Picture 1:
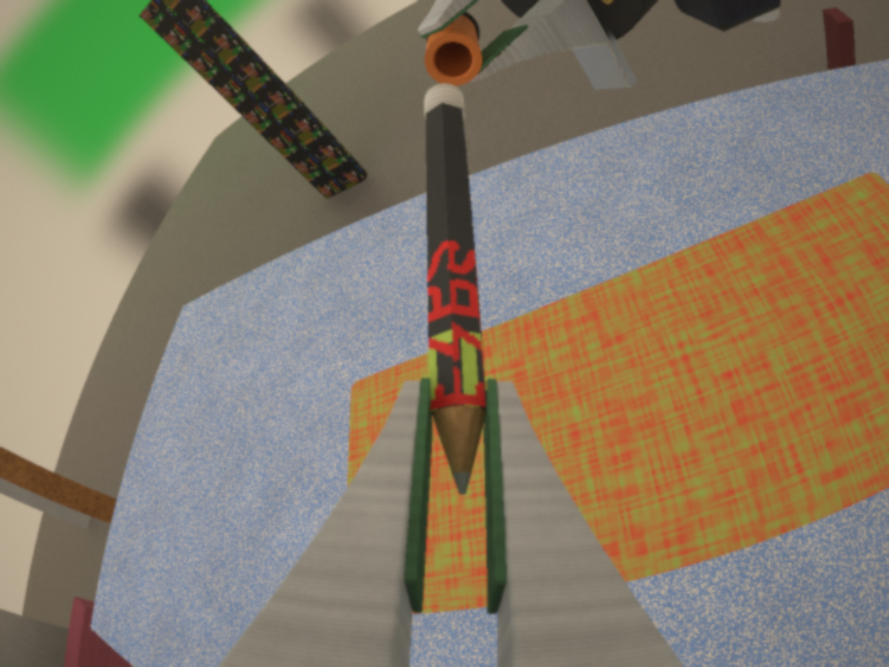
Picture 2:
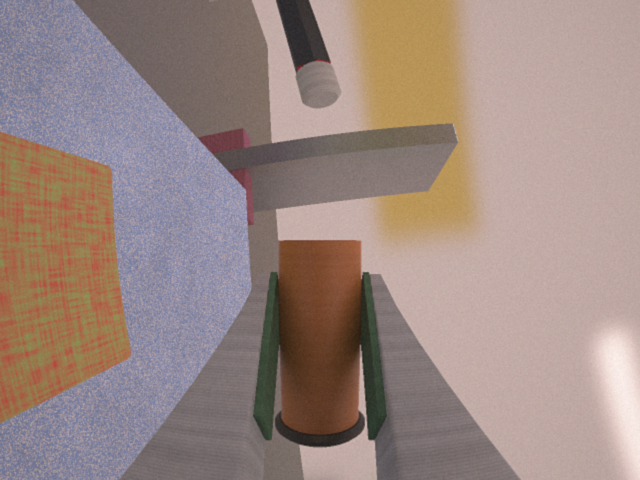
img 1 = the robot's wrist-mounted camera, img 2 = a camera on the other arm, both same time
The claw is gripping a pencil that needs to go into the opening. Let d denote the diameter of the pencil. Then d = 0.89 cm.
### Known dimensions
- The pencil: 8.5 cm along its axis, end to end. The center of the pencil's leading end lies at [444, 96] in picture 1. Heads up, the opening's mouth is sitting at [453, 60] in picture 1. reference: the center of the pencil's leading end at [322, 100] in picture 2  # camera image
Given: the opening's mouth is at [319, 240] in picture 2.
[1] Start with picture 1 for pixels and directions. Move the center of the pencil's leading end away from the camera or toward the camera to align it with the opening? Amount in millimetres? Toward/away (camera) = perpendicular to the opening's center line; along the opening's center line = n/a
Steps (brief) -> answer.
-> Picture 1: leading end at [444, 96], opening at [453, 60]
Picture 2: leading end at [322, 100], opening at [319, 240]
Let g be the gap along the axis, d the offset away from picture 1's camera, and s the offset to the right in picture 1
s ≈ -2.3 mm
In picture 1 it looks 8.7 mm out along the axis: 0.26 g + 0.97 d + 0.03 s = 8.7
In picture 2 it looks 30.5 mm out along the axis: 1.0 g - 0.01 d + 0.01 s = 30.5
Solving: g = 30.5 mm, d = 0.9 mm
Answer: Toward, 0.9 mm
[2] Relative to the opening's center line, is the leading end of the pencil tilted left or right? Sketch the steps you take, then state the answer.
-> Leading end at [444, 96]
50 mm back along its center line: [452, 274]
If it were straight, that would be at [439, 213]
The difference has a component of 13.5 px right
At about 6.55 px/mm, that's 13.5 / 6.55 = 2.1 mm
Its tail end leans asin(2.1 / 50) = 2° that way, so its leading end points left
Answer: Left
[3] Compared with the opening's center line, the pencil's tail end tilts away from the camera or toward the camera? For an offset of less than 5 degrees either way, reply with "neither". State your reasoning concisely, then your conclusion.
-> Leading end at [444, 96]
50 mm back along its center line: [452, 274]
If it were straight, that would be at [439, 213]
The difference has a component of 67.6 px away from the camera
At about 5.18 px/mm, that's 67.6 / 5.18 = 13.1 mm
Its tail end leans asin(13.1 / 50) = 15° that way, so its leading end points toward the camera
Answer: Away
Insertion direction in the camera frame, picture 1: [0.01, -0.74, 0.67]
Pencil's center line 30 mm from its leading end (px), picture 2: [294, 9]
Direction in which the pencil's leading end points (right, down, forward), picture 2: [0.24, 0.96, -0.14]
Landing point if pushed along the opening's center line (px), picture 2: [322, 240]
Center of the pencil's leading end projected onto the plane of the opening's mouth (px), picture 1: [445, 63]
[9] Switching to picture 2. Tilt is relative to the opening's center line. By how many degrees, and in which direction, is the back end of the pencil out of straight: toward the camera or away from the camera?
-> 7°, away from the camera
